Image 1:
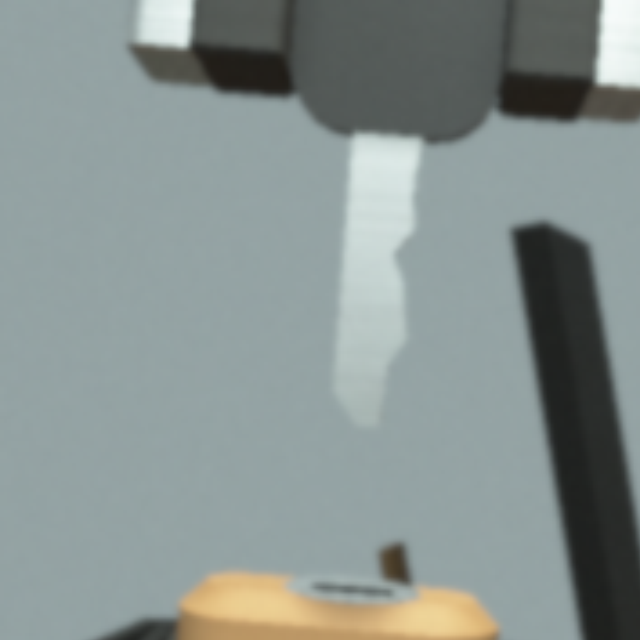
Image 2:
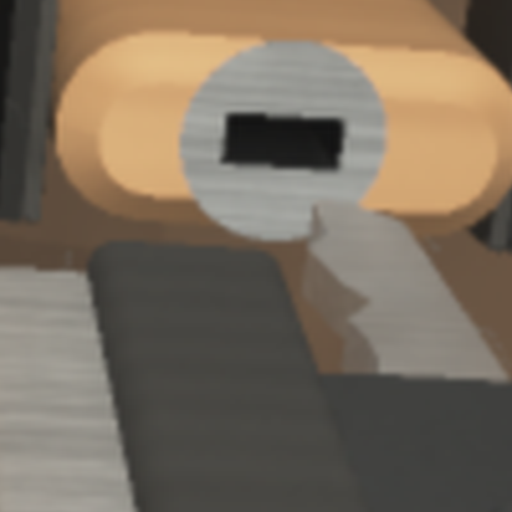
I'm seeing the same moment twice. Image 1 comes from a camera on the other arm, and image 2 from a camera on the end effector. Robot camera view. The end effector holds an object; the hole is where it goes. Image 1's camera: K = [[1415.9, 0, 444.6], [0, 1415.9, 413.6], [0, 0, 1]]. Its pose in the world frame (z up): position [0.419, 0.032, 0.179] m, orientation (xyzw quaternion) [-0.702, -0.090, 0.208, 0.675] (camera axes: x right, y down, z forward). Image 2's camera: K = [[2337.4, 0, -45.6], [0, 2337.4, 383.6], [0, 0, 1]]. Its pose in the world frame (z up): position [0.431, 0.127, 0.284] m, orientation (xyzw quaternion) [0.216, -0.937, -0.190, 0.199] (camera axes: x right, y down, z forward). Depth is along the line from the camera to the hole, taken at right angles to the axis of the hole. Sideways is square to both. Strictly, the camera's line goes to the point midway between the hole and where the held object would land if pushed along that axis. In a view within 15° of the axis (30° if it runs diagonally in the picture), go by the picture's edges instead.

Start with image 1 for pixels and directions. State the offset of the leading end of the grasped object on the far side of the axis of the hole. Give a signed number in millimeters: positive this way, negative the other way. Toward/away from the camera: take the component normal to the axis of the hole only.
0.0
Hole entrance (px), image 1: (352, 590)
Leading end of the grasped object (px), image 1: (367, 425)
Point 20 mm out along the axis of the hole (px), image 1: (370, 367)
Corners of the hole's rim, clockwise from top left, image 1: (314, 583), (393, 590), (392, 596), (310, 590)
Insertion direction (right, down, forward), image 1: [-0.08, 1.00, 0.05]
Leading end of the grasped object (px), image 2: (328, 223)
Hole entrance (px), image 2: (283, 141)
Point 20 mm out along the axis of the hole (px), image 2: (351, 256)
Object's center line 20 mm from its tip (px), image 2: (413, 366)
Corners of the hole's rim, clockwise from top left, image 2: (227, 111), (346, 119), (338, 171), (220, 164)
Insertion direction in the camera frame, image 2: [-0.05, -0.39, 0.92]
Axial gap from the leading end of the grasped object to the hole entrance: 14.8 mm
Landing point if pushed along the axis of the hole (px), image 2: (280, 141)
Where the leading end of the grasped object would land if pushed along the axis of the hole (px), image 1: (354, 590)
